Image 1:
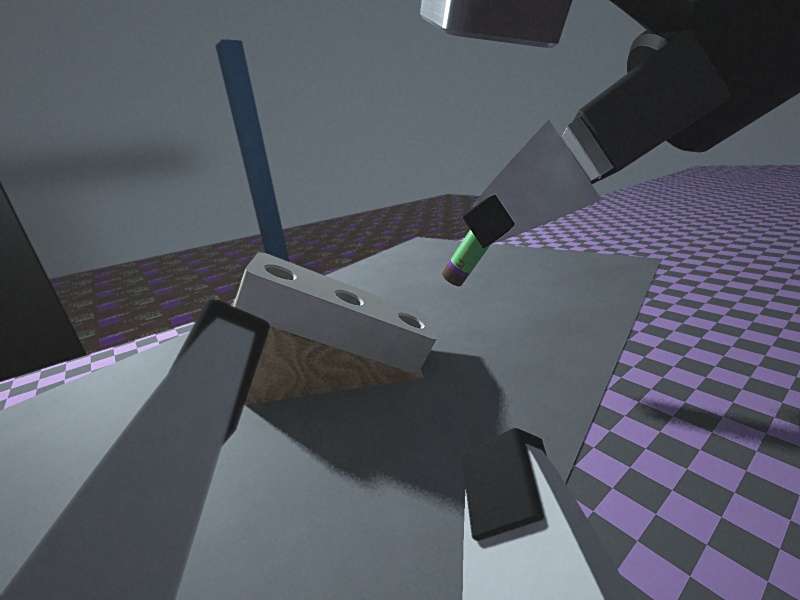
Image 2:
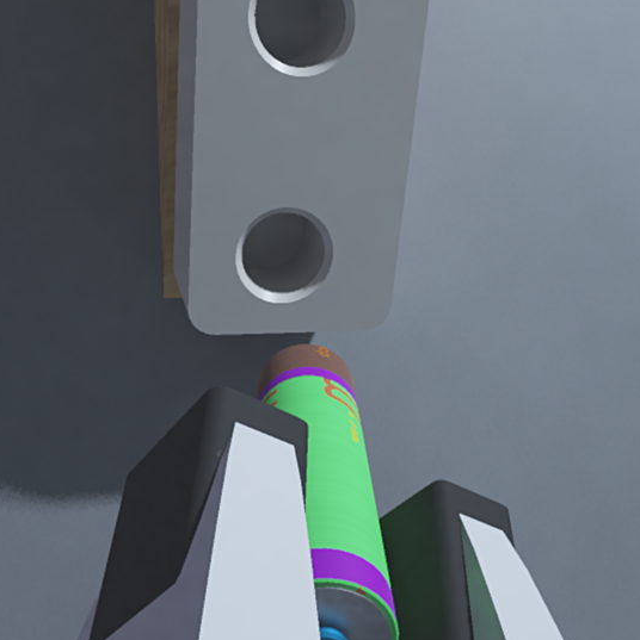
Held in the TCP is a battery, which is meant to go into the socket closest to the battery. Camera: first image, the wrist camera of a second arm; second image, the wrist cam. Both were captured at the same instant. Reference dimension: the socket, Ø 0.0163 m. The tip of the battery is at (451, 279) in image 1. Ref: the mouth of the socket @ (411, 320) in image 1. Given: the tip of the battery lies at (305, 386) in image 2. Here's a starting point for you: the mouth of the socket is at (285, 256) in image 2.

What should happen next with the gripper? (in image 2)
Tilt the battery's rear end 13° to the right, pivoting on its tip. Move the battery 5.6 mm to the right and 9.1 mm toward the top of the picture. Then push it straight in.
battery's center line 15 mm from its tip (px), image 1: (465, 259)
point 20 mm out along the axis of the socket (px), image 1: (424, 293)
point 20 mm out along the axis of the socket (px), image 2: (313, 291)
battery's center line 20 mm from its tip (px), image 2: (309, 460)
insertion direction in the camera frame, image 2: [-0.30, -0.35, 0.89]
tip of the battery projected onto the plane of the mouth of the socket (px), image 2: (257, 304)
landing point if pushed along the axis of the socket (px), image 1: (425, 328)
